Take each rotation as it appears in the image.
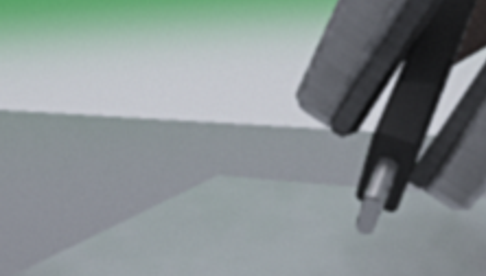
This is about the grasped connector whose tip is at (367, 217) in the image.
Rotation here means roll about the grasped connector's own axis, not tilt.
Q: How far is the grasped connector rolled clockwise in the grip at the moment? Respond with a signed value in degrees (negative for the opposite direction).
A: -7
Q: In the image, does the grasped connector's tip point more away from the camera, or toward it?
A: toward
